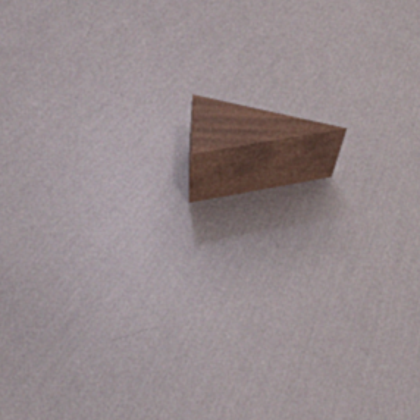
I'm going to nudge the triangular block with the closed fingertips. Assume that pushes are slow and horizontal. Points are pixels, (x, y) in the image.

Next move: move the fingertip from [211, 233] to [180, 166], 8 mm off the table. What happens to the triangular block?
It slides, and turns clockwise by about 35° (seen from above).
